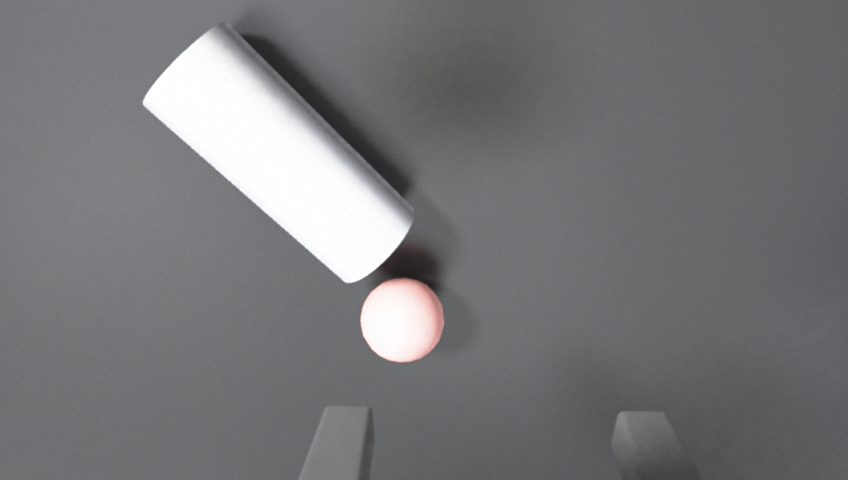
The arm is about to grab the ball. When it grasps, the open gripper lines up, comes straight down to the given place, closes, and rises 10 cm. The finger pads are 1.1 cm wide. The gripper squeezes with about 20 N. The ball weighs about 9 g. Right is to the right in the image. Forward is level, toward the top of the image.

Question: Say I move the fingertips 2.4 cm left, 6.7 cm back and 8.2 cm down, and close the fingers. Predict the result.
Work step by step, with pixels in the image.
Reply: Open fingertips: [343, 381] and [468, 383]
Their height above the table: 1.9 cm
Way in: clear.
Between the pads: nothing. They close 0.8 cm to the side of it.
Answer: The fingers miss it, and close on air.

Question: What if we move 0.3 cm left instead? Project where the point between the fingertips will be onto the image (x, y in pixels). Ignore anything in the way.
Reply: [476, 425]

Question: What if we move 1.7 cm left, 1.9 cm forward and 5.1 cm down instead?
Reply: [418, 224]

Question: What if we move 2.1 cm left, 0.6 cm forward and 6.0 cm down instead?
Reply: [408, 248]

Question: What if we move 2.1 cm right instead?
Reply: [594, 430]

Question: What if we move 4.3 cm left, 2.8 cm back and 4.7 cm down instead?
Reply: [333, 368]
